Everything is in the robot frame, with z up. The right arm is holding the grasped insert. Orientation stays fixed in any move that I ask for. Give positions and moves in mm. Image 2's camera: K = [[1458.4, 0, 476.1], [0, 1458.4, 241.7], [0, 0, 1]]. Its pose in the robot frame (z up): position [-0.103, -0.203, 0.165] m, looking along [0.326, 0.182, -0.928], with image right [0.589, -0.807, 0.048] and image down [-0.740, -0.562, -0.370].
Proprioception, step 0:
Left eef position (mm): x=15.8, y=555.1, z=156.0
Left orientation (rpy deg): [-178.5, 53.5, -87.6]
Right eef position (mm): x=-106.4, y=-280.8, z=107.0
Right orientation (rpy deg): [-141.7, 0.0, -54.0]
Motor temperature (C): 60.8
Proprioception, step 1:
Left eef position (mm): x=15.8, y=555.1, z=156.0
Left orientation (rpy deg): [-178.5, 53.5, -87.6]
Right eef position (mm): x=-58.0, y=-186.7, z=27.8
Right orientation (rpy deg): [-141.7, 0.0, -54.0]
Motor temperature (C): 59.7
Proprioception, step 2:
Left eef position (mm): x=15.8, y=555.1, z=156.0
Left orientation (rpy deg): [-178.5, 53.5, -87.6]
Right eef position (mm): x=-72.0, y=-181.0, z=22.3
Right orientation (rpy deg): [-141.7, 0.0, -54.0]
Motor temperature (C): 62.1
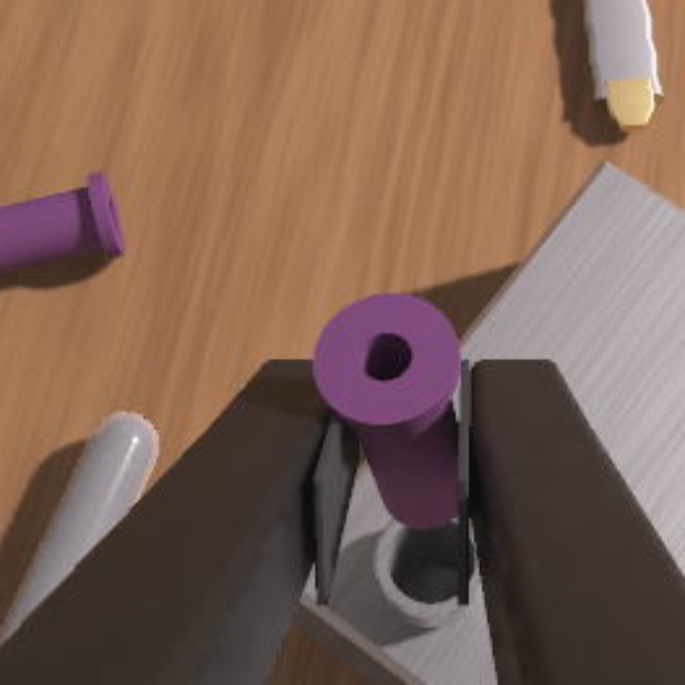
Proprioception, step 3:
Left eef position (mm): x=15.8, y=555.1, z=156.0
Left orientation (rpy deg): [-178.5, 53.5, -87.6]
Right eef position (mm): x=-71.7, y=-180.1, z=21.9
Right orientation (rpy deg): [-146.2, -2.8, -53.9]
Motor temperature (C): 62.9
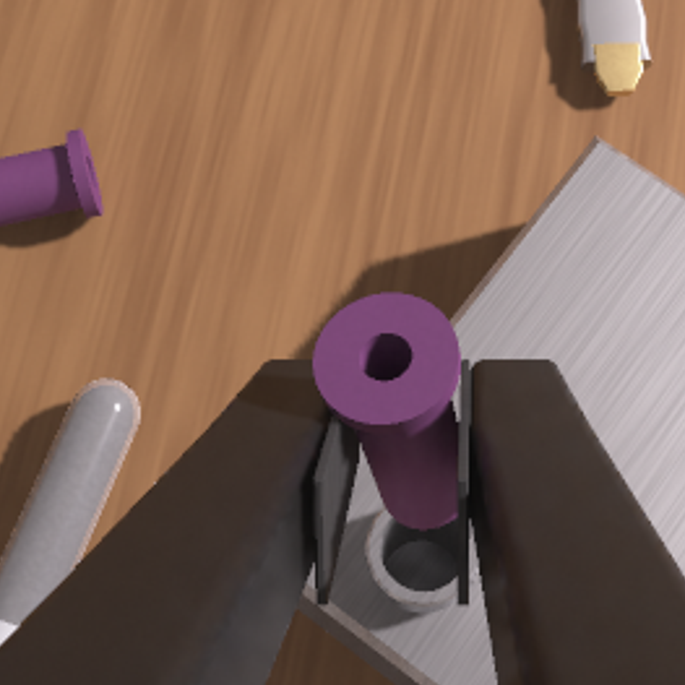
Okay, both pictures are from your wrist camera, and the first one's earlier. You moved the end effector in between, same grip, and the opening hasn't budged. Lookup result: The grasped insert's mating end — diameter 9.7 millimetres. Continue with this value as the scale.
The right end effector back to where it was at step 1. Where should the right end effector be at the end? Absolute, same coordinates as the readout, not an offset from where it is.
x=-58.0, y=-186.7, z=27.8
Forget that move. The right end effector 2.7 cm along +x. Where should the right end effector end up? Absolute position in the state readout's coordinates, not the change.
x=-44.7, y=-180.1, z=21.9
